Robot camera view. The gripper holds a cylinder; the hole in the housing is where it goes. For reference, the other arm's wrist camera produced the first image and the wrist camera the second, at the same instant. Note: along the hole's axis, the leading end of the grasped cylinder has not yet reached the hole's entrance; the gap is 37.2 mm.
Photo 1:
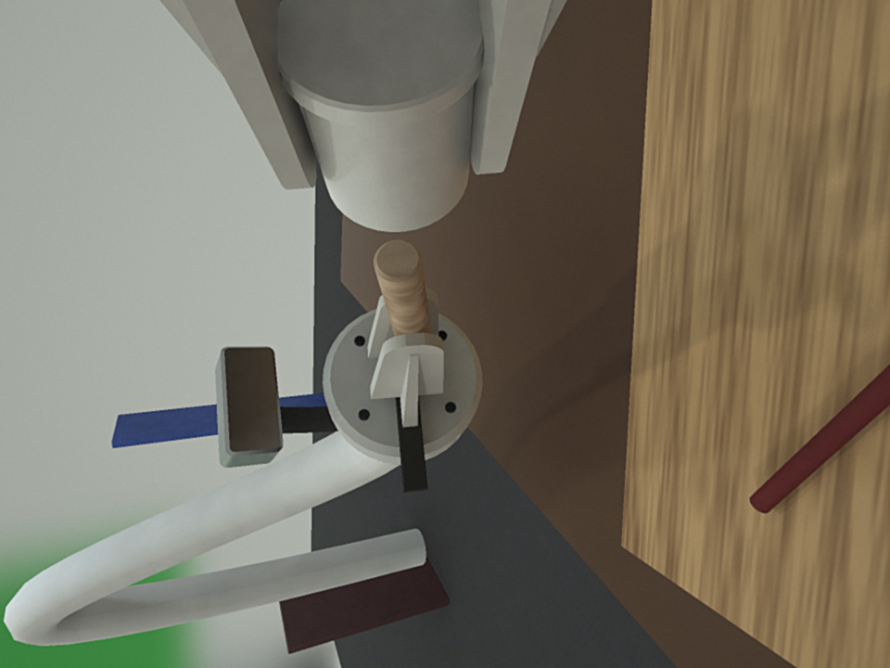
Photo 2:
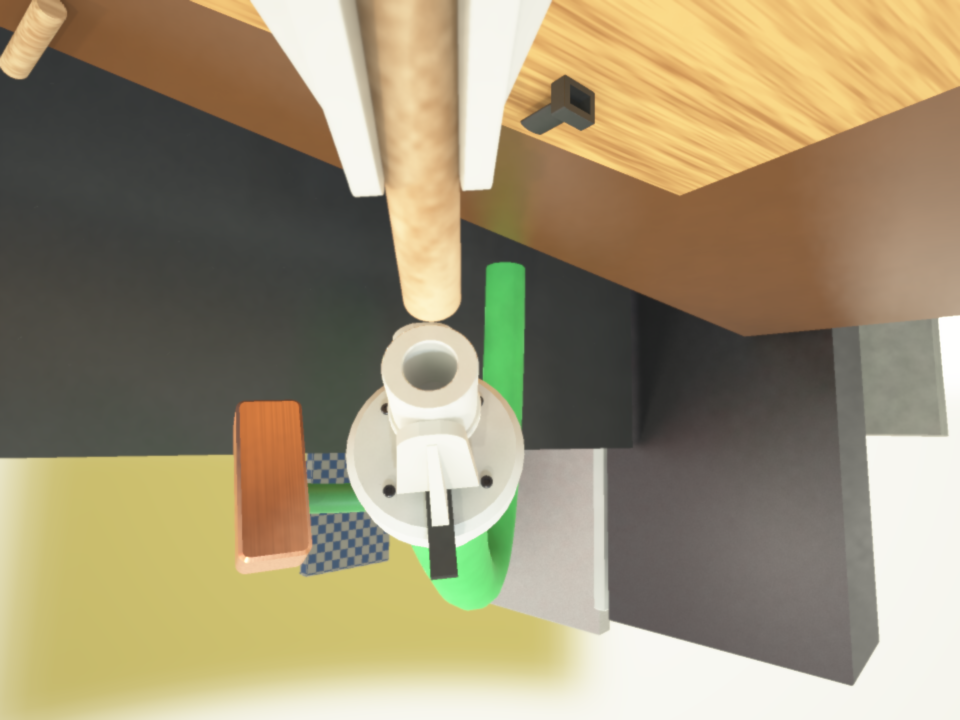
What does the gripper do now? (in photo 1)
Move the cylinder 3.0 mm to the right and 2.5 mm toward the viewer. Then slide it straight in.
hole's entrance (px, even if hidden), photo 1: [397, 172]
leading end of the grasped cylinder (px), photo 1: [397, 258]
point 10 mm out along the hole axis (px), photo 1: [401, 202]
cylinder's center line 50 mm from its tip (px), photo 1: [412, 329]
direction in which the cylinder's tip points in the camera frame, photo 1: [-0.02, -0.37, -0.93]
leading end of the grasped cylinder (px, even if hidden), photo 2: [432, 299]
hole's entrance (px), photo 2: [430, 365]
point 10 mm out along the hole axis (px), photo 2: [428, 348]
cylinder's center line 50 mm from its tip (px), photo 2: [416, 108]
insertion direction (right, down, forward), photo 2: [-0.02, 0.48, 0.88]
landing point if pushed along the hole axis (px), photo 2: [438, 374]
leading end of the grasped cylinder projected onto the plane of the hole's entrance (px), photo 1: [381, 164]
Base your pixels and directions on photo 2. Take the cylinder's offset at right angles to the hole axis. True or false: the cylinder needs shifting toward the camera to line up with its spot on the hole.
False
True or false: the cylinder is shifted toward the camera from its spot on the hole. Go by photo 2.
True
